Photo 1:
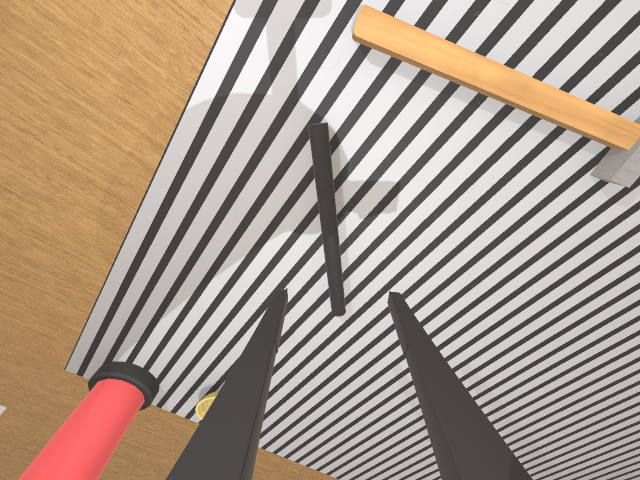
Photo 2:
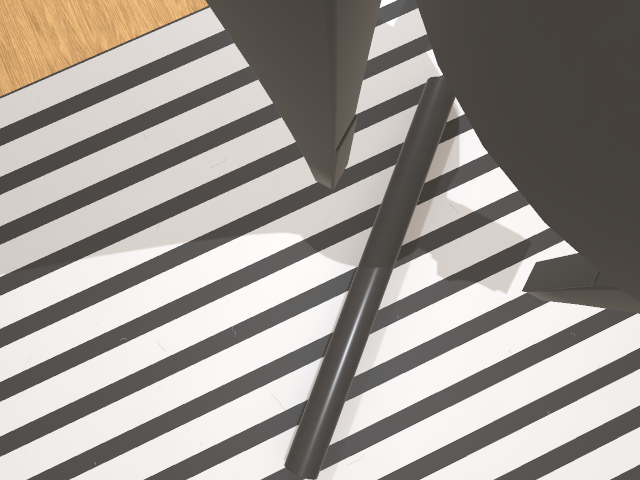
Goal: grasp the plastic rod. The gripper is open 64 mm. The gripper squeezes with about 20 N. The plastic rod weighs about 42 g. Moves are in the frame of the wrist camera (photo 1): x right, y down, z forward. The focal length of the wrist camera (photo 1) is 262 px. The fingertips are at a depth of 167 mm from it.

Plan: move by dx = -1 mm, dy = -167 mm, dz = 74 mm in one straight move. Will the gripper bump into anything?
Yes.

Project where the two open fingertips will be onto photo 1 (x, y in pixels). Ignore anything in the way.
(296, 96) and (366, 97)

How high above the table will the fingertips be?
-26 mm

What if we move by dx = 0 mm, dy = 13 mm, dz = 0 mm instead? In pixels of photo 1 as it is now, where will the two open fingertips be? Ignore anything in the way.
(287, 314) and (388, 317)

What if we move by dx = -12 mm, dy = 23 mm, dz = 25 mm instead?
(275, 317) and (362, 320)

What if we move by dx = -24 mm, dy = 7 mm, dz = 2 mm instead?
(251, 303) and (350, 306)

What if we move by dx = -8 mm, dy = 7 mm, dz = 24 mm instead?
(280, 297) and (368, 299)

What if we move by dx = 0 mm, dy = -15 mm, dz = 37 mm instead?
(293, 265) and (375, 267)

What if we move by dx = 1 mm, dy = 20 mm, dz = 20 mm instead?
(292, 315) and (382, 318)

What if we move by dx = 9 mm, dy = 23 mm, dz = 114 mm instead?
(308, 293) and (368, 294)
